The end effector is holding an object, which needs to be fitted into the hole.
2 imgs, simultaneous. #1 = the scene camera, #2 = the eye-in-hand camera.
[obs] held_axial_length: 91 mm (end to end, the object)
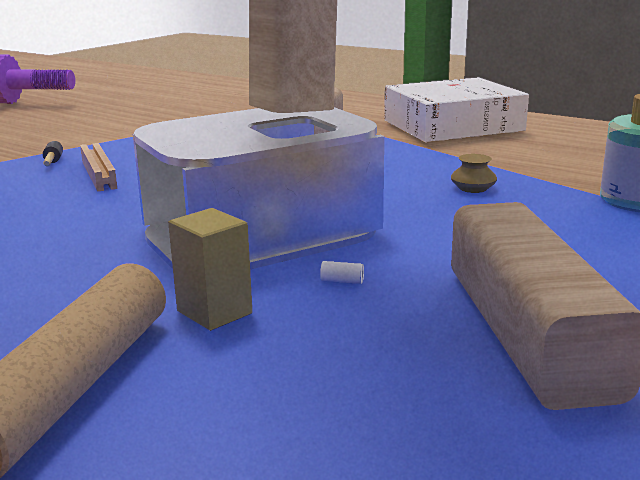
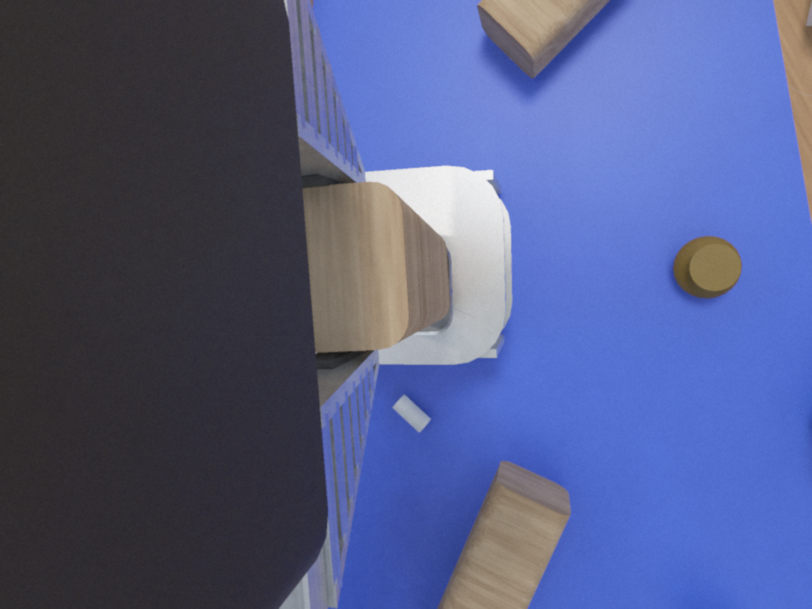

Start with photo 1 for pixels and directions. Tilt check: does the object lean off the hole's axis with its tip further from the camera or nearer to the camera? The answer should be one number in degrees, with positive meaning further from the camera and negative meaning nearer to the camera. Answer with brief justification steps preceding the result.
If it were straight, the object would be seen about 78° from end-on
It's seen about 82° from end-on
Its back end leans 82 - 78 = 4° further from the camera, so its tip points nearer to the camera
So: -4

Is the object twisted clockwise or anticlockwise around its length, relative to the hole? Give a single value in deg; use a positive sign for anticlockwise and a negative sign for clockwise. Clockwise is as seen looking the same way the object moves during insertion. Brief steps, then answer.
Across its tip, its midline runs from (260, 108) to (320, 104)
Matched to the hole, that would run from (259, 108) to (320, 105)
So it's rolled about 2° anticlockwise
So: +2

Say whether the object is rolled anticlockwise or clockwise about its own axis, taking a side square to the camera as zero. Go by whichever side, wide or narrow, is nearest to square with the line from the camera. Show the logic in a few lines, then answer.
Across its tip, its midline runs from (260, 108) to (320, 104)
Square to the camera, that would run from (256, 105) to (325, 107)
So it's rolled about 30° anticlockwise
So: anticlockwise

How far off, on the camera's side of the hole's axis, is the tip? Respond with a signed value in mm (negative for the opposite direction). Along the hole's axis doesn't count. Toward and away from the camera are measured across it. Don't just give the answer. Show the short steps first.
Photo 1: tip at (290, 106), hole at (292, 126)
Photo 2: tip at (403, 278), hole at (405, 288)
Let g be the gap along the axis, d the offset away from photo 1's camera, and s the offset to the right in photo 1
s ≈ -0.5 mm
In photo 1 it looks 8.6 mm out along the axis: 0.97 g + 0.24 d = 8.6
In photo 2 it looks -3.4 mm across the axis (down is positive): -0.8 d + 0.6 s = -3.4
Solving: g = 7.9 mm, d = 3.9 mm
So: -3.9

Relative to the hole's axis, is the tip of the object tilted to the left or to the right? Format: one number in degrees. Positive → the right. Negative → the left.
-3
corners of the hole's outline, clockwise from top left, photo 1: (245, 124), (306, 115), (342, 129), (277, 139)
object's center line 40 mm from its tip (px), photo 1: (292, 10)
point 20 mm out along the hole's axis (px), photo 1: (291, 80)
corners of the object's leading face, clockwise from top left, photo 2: (357, 237), (445, 230), (450, 320), (363, 325)
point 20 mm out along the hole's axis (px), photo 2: (391, 291)
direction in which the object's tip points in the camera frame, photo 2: [0.16, -0.02, 0.99]
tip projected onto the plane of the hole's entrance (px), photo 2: (409, 277)
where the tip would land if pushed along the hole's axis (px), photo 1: (291, 124)

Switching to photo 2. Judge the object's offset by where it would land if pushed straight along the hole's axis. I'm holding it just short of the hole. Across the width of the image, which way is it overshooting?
To the right.

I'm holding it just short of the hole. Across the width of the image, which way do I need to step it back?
To the left.
